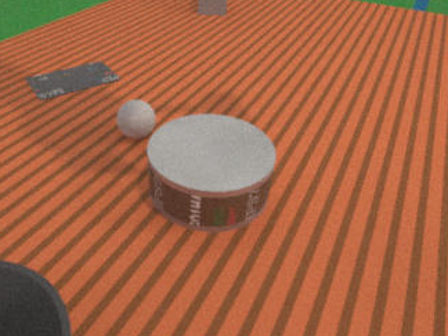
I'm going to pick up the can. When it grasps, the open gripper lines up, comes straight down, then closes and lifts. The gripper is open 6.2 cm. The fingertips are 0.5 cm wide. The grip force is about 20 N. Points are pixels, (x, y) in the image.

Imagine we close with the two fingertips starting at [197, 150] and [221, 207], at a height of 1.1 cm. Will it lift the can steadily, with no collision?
No.
